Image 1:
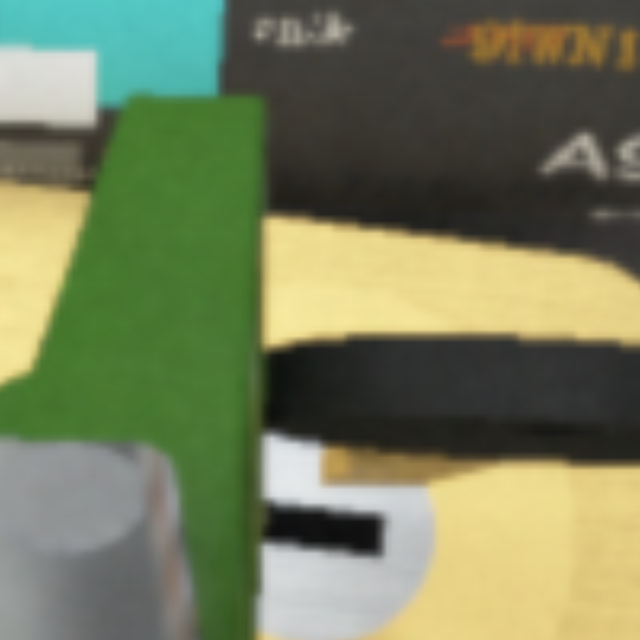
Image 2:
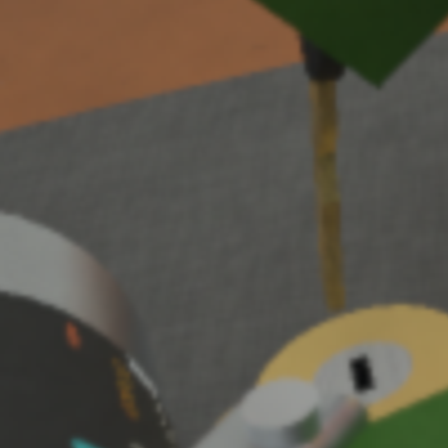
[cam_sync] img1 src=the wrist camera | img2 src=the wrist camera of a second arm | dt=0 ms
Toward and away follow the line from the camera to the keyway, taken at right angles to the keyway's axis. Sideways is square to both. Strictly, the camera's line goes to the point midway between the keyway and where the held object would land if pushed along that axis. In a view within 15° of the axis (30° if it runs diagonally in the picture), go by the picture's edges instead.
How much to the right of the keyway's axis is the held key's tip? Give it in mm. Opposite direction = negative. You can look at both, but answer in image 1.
+0.4

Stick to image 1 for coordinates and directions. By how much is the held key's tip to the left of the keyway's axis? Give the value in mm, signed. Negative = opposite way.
-0.4

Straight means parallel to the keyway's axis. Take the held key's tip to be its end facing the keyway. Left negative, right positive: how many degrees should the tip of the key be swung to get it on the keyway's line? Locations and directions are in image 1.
9.6°

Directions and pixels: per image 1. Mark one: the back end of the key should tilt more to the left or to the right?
left

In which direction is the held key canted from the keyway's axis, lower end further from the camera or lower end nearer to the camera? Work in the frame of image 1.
Further

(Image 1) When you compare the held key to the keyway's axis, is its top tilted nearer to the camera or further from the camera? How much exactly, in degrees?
Nearer, 11.6 deg
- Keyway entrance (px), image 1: (316,528)
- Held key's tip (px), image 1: (341,466)
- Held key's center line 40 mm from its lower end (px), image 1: (540,400)
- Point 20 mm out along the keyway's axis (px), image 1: (347,410)
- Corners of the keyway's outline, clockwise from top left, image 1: (251,497), (386,514), (382,559), (245,542)
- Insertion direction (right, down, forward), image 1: [-0.11, 0.34, 0.93]
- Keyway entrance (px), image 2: (362,374)
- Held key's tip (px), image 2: (335,307)
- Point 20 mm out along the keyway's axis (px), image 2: (316,235)
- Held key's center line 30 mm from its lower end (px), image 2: (321,58)
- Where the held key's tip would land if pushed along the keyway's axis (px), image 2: (357,373)
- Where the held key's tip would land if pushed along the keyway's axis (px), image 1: (326,521)

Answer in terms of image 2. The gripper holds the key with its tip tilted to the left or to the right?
The tip is tilted to the left.

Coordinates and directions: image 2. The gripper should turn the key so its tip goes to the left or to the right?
So the tip goes to the right.
